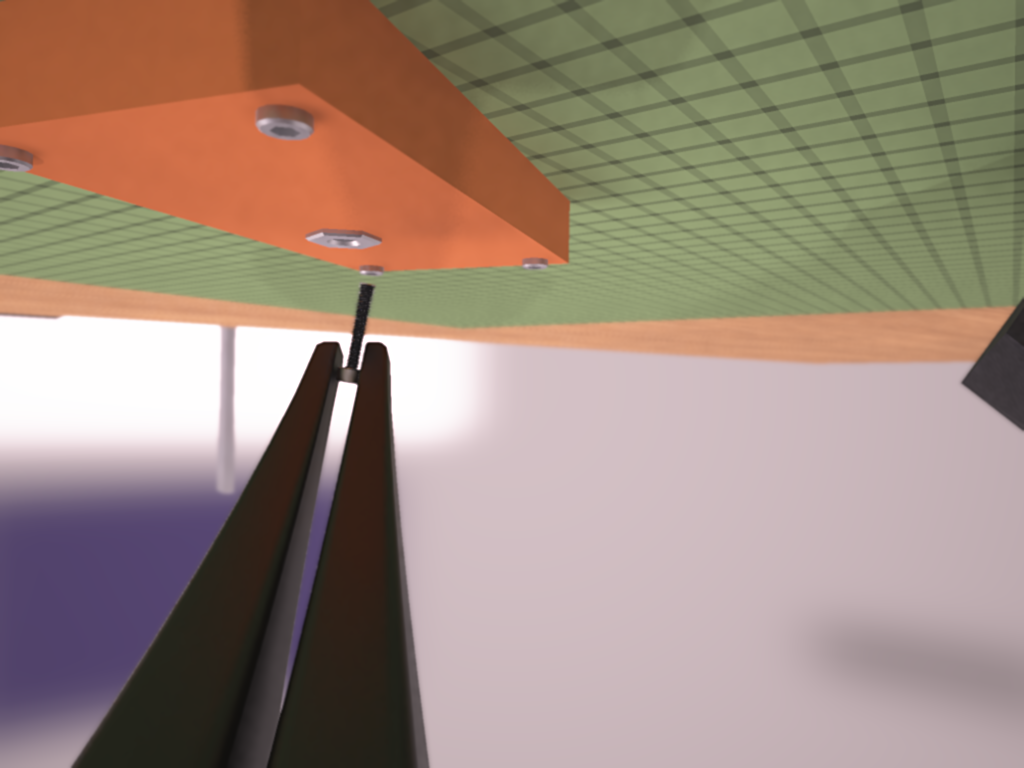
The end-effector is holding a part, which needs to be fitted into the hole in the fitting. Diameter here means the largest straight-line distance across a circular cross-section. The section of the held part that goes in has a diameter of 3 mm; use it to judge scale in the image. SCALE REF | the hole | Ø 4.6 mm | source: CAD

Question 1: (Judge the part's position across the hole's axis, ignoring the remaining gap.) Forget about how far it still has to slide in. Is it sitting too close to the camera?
Yes

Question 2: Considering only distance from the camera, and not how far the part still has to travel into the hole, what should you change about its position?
Move it farther from the camera

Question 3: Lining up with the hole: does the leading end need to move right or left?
Left

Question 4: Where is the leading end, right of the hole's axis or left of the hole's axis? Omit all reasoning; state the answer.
Right

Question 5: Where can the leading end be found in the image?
(367, 284)

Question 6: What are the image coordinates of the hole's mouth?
(344, 242)

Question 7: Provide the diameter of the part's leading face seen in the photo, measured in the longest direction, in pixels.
18

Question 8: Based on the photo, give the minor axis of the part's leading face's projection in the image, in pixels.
1

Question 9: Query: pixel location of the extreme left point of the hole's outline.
(330, 241)

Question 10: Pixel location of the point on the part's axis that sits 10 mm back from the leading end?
(356, 341)

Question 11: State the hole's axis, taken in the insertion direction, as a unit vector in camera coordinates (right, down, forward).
[0.02, -1.00, 0.00]

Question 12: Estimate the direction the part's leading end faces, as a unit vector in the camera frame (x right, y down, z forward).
[0.19, -0.98, -0.02]

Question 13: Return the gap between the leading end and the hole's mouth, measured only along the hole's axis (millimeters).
7.1

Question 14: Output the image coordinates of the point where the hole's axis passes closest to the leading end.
(343, 284)

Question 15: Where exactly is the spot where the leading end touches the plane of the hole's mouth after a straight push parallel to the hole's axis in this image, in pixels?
(368, 242)
